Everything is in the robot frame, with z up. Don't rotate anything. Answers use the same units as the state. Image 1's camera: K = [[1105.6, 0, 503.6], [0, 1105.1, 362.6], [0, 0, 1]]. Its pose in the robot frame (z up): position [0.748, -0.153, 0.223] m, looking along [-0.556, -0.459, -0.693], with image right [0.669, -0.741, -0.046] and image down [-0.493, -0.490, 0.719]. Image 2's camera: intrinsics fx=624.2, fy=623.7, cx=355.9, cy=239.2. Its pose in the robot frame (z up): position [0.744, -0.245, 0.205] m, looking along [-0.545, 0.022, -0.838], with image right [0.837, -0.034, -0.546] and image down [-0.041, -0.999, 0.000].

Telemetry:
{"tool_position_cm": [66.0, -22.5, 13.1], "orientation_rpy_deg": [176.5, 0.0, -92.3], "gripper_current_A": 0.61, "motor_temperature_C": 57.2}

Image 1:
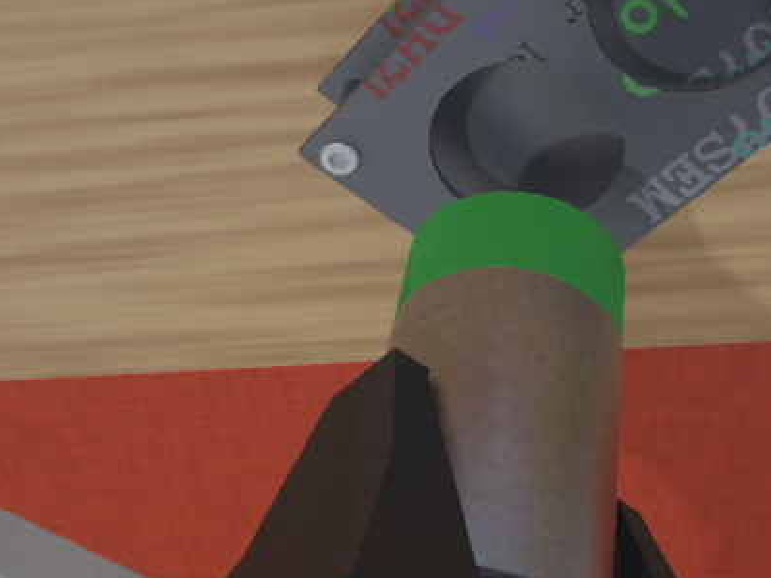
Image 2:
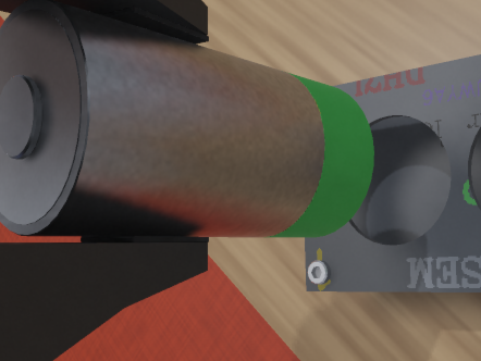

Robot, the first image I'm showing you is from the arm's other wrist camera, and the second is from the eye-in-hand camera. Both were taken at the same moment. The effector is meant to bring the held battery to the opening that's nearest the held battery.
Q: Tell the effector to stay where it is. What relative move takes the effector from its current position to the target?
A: [0.0, 0.0, 0.0]
